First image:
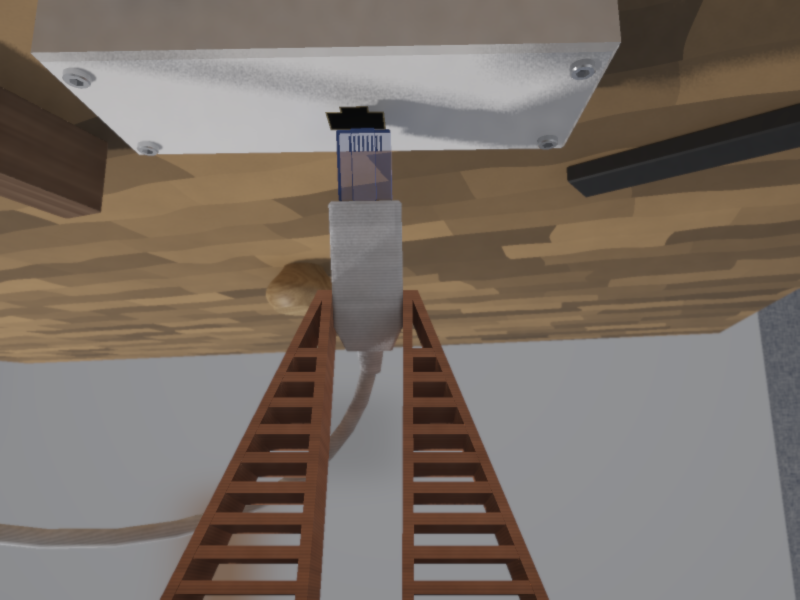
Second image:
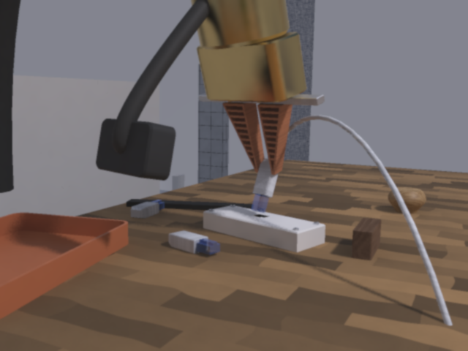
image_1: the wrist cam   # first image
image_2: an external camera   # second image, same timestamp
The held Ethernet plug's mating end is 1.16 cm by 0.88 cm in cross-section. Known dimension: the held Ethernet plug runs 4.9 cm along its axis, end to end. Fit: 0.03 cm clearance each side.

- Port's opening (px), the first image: (356, 121)
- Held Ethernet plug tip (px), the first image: (364, 131)
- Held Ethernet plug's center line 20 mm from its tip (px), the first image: (366, 223)
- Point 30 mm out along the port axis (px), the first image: (355, 249)
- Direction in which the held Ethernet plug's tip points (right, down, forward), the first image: [-0.02, -0.98, -0.18]
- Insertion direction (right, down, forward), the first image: [-0.01, -0.98, 0.20]
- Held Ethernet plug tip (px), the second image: (257, 211)
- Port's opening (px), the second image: (261, 215)
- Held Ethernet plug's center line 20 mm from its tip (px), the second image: (263, 190)
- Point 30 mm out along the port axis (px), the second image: (262, 183)
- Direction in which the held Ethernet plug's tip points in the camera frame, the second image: [-0.26, 0.96, -0.12]
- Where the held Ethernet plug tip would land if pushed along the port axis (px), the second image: (257, 215)
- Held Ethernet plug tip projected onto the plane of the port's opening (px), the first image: (364, 114)
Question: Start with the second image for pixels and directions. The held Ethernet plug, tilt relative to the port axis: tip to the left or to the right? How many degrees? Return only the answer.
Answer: 13° left
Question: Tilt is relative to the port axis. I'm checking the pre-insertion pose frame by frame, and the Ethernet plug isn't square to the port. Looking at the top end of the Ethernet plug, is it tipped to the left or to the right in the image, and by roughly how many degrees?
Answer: To the right, about 13°
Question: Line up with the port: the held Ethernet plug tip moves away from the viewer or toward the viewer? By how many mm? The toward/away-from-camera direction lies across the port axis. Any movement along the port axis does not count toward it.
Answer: 0.9 mm away
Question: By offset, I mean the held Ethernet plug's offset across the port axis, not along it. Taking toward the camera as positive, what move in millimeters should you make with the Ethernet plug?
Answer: -0.9 mm
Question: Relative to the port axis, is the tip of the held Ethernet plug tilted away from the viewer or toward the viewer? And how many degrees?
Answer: 17° toward
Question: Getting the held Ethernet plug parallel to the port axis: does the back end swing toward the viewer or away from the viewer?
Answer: Toward
